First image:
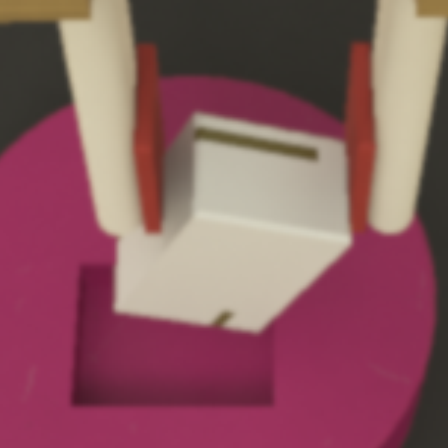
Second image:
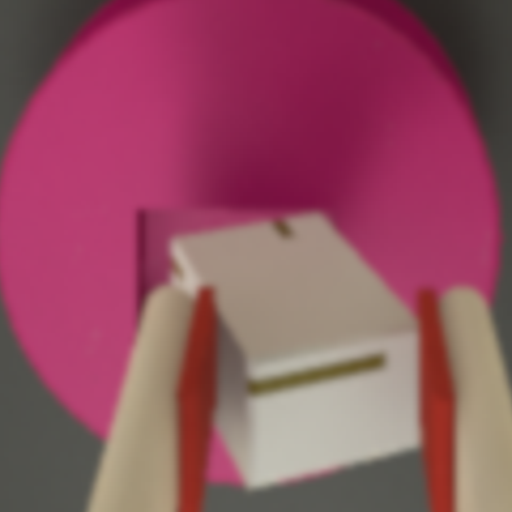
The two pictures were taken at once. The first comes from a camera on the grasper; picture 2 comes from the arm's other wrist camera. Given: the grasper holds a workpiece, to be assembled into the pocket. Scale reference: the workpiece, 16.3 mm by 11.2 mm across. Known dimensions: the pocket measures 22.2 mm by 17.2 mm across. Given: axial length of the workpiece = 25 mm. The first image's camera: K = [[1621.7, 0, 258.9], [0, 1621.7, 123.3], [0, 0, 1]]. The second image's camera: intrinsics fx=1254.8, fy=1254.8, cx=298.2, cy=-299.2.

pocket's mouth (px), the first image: (174, 333)
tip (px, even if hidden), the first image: (187, 275)
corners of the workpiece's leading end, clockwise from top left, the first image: (121, 222), (251, 243), (252, 328), (118, 309)
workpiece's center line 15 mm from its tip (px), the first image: (236, 219)
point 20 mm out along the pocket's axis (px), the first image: (165, 256)
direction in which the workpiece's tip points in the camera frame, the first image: [-0.37, 0.46, 0.81]
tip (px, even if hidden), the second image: (246, 275)
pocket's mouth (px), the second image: (235, 286)
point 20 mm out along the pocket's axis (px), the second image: (221, 389)
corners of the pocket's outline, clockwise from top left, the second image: (136, 208), (336, 212), (334, 365), (135, 361)
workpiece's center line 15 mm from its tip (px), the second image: (296, 347)
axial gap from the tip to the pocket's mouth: 6.2 mm
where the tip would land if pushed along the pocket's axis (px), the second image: (249, 249)
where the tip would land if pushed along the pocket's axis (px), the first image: (189, 298)
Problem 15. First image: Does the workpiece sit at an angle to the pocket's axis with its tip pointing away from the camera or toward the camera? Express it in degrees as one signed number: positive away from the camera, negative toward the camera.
+3
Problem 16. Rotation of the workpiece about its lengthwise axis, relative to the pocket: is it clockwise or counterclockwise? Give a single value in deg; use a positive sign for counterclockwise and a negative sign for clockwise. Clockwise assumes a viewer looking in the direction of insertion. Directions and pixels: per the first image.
+1
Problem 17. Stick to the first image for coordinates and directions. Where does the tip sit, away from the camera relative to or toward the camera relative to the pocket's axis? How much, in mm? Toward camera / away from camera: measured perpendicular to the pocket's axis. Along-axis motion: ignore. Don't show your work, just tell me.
away, 4.0 mm
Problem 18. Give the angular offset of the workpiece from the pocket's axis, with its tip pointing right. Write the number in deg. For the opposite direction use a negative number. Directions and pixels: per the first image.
-22
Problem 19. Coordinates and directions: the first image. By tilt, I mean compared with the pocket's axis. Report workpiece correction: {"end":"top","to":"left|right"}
{"end":"top","to":"left"}
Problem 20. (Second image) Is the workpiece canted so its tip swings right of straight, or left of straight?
Left
